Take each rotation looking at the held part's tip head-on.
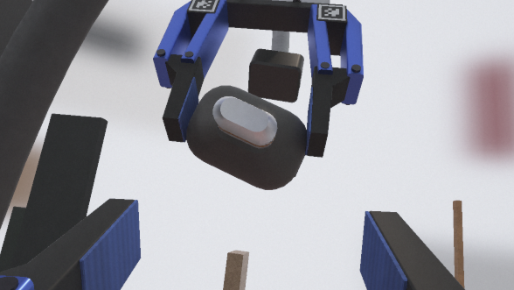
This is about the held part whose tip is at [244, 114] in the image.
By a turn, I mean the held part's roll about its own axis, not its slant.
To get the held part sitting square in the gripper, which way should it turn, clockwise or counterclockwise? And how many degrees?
19 degrees counterclockwise
